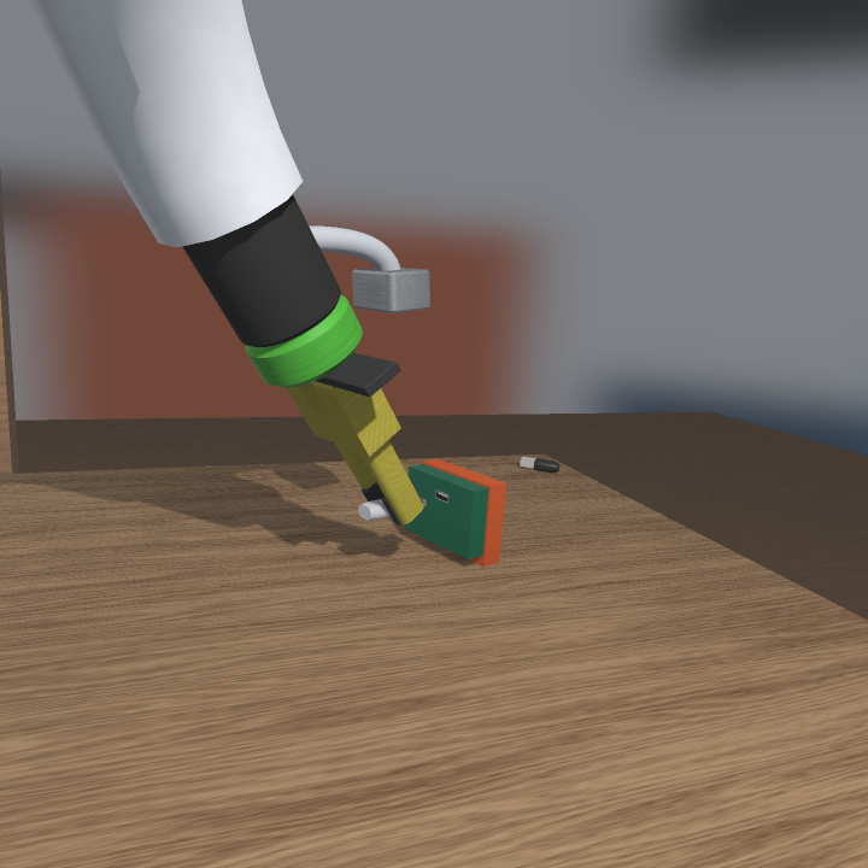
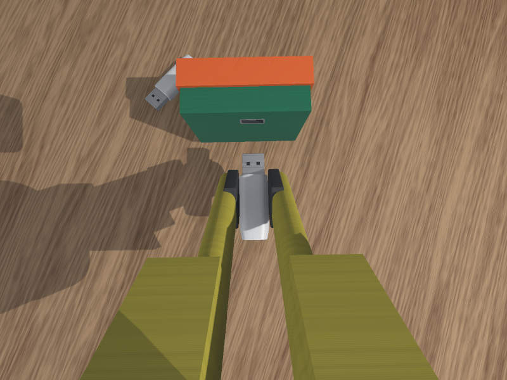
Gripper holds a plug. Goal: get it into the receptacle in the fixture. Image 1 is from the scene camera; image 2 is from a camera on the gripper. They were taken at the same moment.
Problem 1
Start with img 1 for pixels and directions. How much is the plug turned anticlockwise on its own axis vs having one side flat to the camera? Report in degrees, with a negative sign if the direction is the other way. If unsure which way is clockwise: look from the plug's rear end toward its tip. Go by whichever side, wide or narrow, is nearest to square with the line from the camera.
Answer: -24
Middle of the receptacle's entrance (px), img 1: (441, 496)
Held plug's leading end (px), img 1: (420, 500)
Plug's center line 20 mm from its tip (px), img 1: (397, 505)
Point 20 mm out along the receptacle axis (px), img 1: (419, 500)
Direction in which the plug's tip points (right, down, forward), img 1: [0.75, -0.09, 0.65]
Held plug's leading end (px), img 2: (253, 154)
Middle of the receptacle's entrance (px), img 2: (252, 121)
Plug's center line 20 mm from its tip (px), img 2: (253, 190)
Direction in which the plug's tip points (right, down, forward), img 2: [-0.02, -0.99, 0.11]
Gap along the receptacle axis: 19.1 mm
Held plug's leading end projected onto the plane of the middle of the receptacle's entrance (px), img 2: (252, 121)
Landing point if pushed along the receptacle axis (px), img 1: (441, 496)
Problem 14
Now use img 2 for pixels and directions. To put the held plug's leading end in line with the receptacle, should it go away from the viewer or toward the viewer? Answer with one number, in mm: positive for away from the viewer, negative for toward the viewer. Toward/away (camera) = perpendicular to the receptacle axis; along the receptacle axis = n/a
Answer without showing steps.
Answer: -0.1
